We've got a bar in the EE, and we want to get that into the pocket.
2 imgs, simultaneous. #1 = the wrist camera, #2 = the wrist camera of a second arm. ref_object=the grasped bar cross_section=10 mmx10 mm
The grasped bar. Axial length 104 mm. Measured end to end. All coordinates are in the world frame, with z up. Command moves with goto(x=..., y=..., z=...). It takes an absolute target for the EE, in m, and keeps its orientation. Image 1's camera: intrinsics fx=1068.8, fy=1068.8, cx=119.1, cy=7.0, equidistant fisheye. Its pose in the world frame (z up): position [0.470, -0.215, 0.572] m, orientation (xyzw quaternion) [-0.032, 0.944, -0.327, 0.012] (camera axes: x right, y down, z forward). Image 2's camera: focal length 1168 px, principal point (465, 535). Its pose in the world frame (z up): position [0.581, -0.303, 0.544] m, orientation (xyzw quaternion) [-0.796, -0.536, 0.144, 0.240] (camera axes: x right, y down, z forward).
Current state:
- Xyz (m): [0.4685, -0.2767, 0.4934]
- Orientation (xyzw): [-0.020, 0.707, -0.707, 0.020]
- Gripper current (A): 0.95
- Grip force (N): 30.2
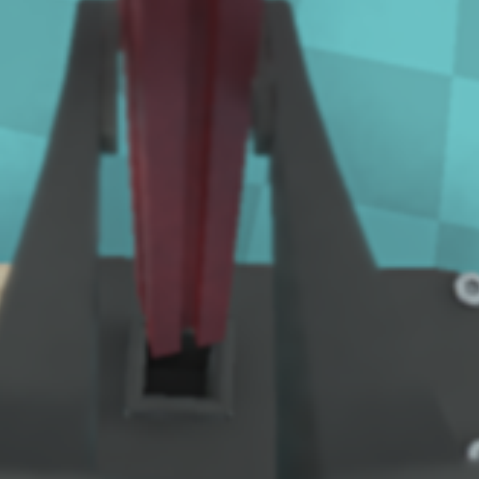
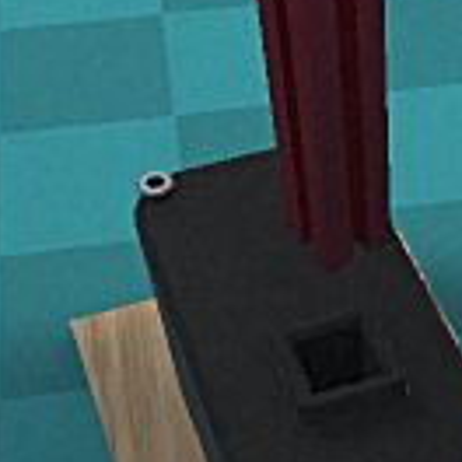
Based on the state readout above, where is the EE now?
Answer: [0.4685, -0.2767, 0.4934]
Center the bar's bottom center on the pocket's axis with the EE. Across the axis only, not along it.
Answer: goto(x=0.4674, y=-0.2784, z=0.4934)
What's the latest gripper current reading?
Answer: 0.95 A
